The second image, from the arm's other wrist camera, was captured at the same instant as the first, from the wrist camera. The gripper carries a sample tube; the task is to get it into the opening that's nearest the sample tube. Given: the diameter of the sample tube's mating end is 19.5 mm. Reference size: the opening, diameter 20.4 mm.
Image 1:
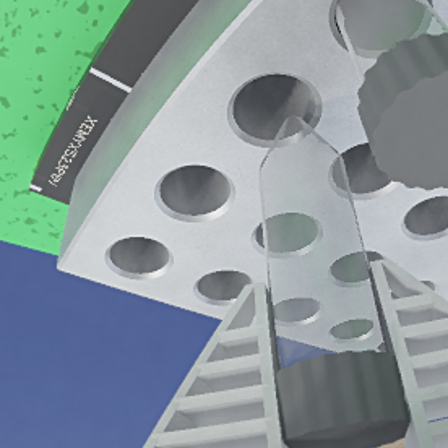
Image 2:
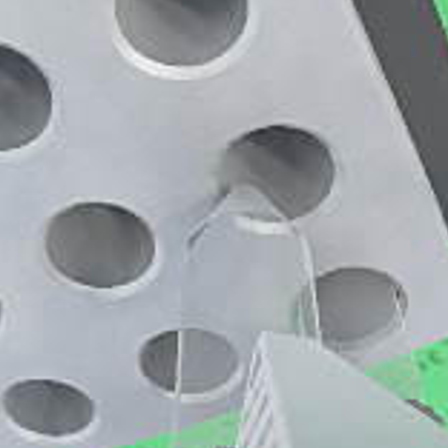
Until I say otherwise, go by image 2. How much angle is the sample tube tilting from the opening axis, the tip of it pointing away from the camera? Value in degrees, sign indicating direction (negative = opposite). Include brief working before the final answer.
If it were straight, the sample tube would be seen about 37° from end-on
It's seen about 35° from end-on
Its rear end leans 37 - 35 = 2° towards the camera, so its tip points away from the camera
Answer: 2

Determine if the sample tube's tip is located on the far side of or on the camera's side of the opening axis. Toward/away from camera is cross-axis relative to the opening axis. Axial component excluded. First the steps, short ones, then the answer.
Image 2: tip at [244, 195], opening at [276, 181]
Image 1: tip at [293, 123], opening at [274, 112]
Let g be the gap along the axis, d the offset away from image 2's camera, and s the offset to the right in image 2
s ≈ -5.5 mm
In image 2 it looks 1.7 mm out along the axis: 0.59 g + 0.81 d + 0.03 s = 1.7
In image 1 it looks 3.6 mm out along the axis: 0.59 g - 0.31 d - 0.74 s = 3.6
Solving: g = 0.3 mm, d = 2.1 mm
Answer: Far side

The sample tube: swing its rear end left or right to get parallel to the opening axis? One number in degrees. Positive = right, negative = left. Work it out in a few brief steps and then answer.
Tip at [244, 195]
30 mm back along its center line: [248, 316]
If it were straight, that would be at [254, 319]
The difference has a component of 5.3 px left
At about 7.03 px/mm, that's 5.3 / 7.03 = 0.8 mm
Its rear end leans asin(0.8 / 30) = 2° that way, so its tip points right
Answer: 2

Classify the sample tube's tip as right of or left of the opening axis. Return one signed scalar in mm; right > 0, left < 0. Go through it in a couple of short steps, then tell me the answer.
Tip at [244, 195], opening at [276, 181]
Gap along the axis ≈ 0.2 mm
Pushed straight in, it lands at [244, 194]
Its miss has a component of 32.7 px left
Scale that way ≈ 5.9 px/mm
Offset = 32.7 / 5.9 = 5.5 mm
Answer: -5.5
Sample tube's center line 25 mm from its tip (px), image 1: [305, 197]
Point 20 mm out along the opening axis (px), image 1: [282, 166]
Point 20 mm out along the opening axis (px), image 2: [286, 258]
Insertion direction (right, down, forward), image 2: [-0.05, -0.58, 0.81]
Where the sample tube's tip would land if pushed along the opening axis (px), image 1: [293, 123]

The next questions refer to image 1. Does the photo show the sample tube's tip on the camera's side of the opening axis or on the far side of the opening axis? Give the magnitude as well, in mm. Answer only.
4.4 mm to the far side

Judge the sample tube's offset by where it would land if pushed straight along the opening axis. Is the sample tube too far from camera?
Yes
